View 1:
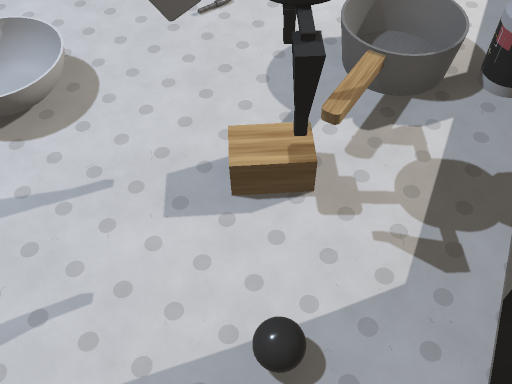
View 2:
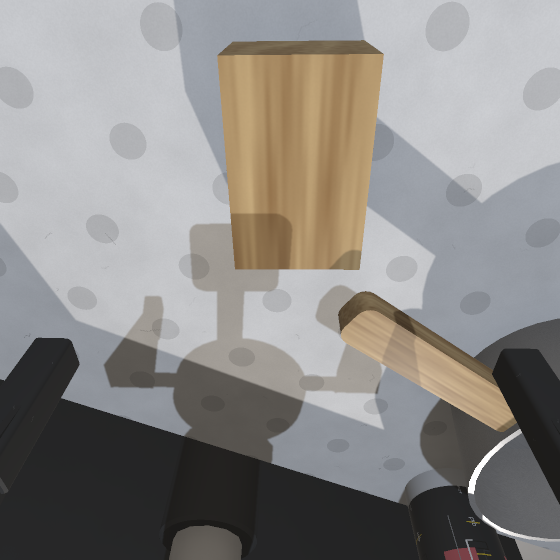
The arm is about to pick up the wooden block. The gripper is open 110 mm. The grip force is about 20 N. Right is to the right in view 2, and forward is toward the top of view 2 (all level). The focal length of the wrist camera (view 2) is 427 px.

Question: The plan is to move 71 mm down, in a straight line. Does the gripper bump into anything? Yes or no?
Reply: No
